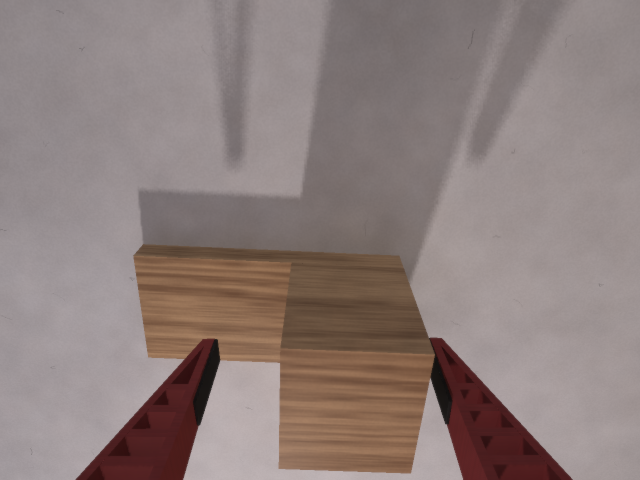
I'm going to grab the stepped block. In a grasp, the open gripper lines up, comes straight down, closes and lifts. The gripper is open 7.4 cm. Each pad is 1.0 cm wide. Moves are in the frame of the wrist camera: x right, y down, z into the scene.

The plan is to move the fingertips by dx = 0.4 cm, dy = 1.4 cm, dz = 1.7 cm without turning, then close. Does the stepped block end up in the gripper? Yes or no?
Yes

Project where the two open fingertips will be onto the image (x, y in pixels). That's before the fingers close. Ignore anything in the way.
(238, 374) and (425, 373)

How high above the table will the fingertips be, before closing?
1.9 cm
